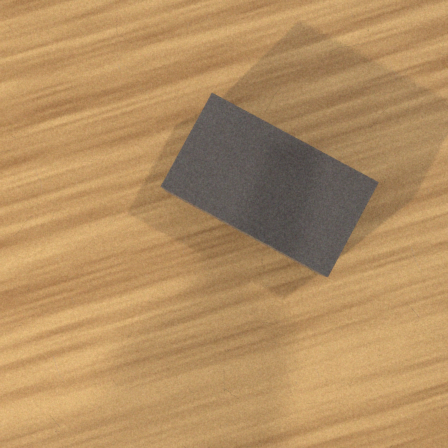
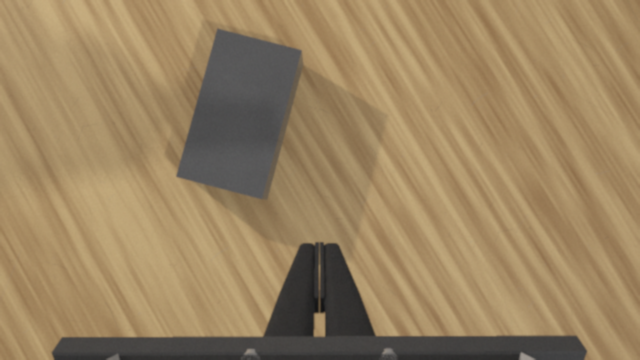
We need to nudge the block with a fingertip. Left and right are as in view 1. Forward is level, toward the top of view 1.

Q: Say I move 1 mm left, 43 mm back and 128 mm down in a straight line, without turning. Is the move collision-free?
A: Yes
